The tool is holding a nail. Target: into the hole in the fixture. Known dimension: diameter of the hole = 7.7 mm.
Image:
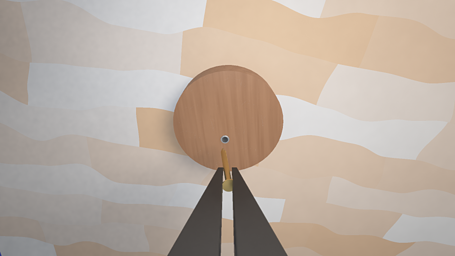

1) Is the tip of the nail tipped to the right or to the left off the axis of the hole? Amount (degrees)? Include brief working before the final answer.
Tip at (222, 148)
50 mm back along its center line: (227, 174)
If it were straight, that would be at (221, 175)
The difference has a component of 5.7 px to the right
At about 1.07 px/mm, that's 5.7 / 1.07 = 5.3 mm
Its tail end leans asin(5.3 / 50) = 6° that way, so its tip points to the left
Final answer: 6° left
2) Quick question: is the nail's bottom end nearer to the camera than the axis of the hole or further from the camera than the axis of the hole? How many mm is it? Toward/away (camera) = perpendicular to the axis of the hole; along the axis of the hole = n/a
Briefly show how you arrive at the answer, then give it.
Tip at (222, 148), hole at (224, 139)
Gap along the axis ≈ 17.7 mm
Pushed straight in, it lands at (222, 140)
Its miss has a component of 1.2 px further from the camera
Scale that way ≈ 0.73 px/mm
Offset = 1.2 / 0.73 = 1.6 mm
Final answer: 1.6 mm further
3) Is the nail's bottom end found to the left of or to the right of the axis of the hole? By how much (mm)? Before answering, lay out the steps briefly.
Tip at (222, 148), hole at (224, 139)
Gap along the axis ≈ 17.7 mm
Pushed straight in, it lands at (222, 140)
Its miss has a component of 2.0 px to the left
Scale that way ≈ 0.83 px/mm
Offset = 2.0 / 0.83 = 2.4 mm
Final answer: 2.4 mm left
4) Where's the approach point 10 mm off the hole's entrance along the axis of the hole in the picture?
(224, 143)
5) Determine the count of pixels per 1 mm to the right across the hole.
0.8
